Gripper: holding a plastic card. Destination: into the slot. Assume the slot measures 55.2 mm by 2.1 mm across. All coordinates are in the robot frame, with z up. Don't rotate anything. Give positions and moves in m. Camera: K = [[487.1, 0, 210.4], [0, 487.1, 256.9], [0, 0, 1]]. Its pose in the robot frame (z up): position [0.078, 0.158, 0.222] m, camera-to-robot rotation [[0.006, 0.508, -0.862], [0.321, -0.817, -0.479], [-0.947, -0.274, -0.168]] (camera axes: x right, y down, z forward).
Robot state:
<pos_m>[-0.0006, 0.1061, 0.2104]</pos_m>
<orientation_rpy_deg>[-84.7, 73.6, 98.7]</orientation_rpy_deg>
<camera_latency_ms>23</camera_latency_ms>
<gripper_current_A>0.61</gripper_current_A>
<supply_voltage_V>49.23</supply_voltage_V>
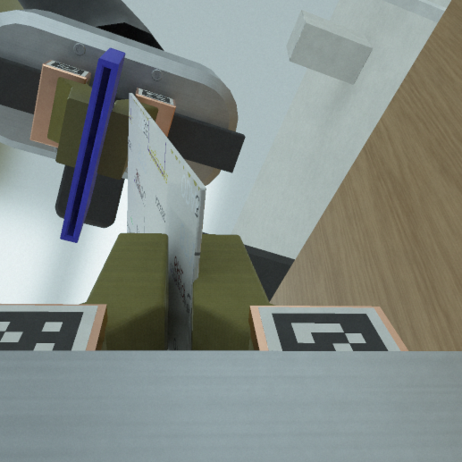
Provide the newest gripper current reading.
0.61 A
